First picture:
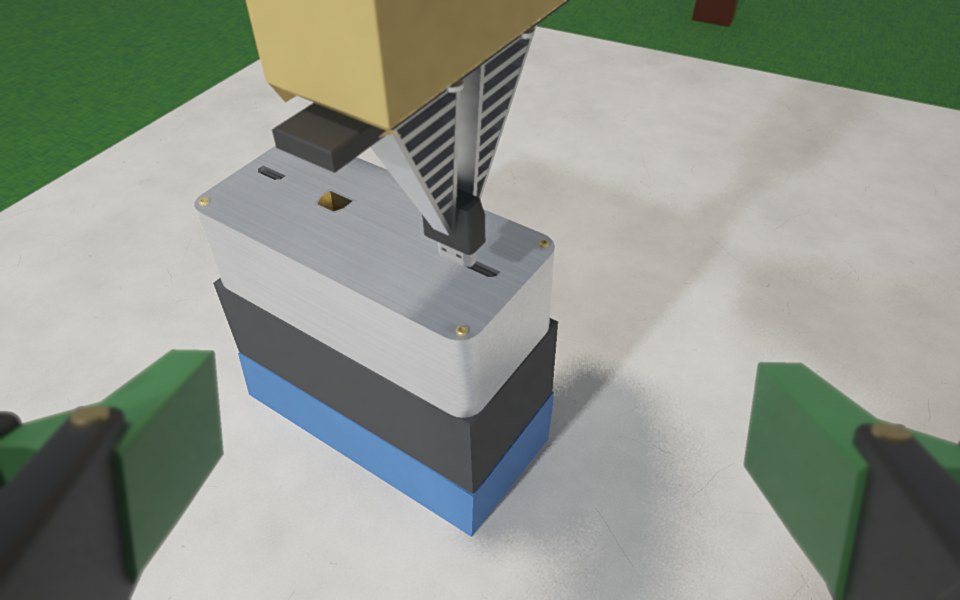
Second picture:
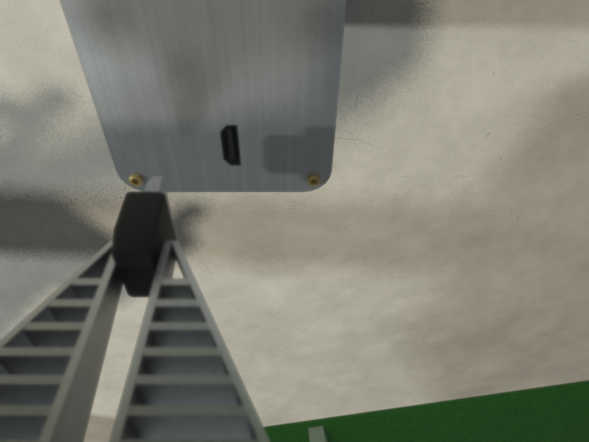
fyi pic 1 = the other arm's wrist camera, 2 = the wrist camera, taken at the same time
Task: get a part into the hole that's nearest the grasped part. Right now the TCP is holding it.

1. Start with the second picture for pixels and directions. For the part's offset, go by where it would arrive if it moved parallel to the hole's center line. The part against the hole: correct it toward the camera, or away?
toward the camera
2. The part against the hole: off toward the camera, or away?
away
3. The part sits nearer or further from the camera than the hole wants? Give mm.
Further, 6.7 mm.
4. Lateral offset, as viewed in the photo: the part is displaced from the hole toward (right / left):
Left
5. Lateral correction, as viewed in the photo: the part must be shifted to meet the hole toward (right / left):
Right
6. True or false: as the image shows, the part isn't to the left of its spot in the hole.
False
